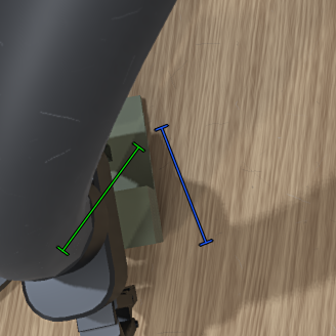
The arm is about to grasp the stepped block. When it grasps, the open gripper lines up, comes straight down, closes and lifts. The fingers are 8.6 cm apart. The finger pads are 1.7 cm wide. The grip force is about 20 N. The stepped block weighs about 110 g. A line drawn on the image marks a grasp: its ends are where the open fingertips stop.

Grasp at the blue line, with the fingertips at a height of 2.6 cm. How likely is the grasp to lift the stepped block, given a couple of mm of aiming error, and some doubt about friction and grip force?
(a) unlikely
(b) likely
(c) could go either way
a
